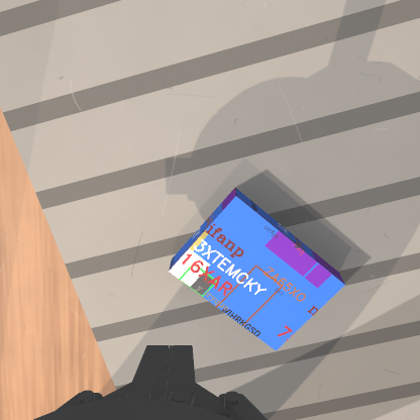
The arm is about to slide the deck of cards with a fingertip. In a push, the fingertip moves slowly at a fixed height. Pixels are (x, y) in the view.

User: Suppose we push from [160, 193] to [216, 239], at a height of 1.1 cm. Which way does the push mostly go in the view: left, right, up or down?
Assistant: right

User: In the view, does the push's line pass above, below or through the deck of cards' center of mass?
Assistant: Through it

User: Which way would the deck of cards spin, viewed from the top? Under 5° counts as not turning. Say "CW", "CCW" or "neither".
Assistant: neither
